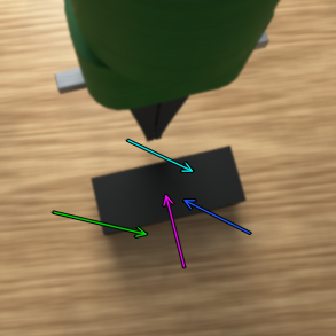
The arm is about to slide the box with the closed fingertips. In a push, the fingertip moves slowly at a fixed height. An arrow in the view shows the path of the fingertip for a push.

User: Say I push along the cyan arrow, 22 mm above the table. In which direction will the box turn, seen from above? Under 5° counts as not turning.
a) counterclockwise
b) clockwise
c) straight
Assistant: b

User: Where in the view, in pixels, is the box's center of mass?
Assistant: (166, 192)

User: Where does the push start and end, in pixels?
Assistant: From (127, 140) to (192, 170)
